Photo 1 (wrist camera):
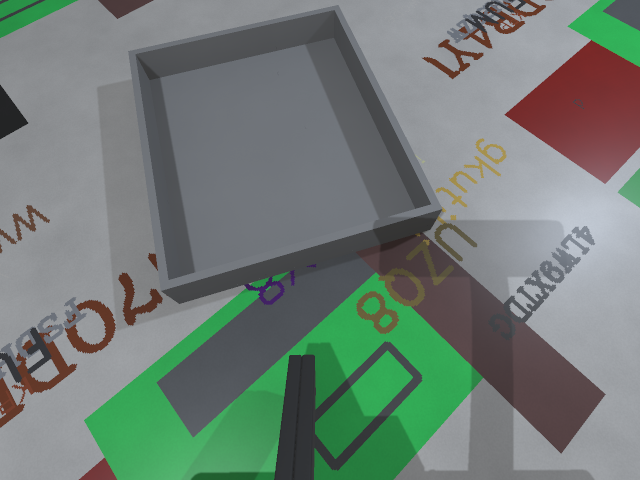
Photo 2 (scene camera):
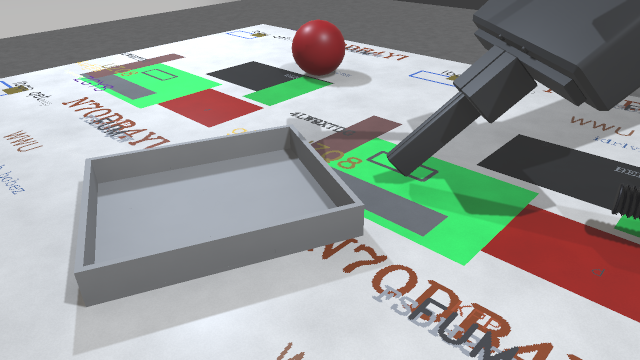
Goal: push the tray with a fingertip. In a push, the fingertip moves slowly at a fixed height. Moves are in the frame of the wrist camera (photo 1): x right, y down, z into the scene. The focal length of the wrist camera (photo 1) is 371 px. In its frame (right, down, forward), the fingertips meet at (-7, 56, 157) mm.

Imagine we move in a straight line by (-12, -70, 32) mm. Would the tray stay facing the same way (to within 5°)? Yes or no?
Yes

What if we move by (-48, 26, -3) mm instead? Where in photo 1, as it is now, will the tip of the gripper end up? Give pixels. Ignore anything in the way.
(186, 438)
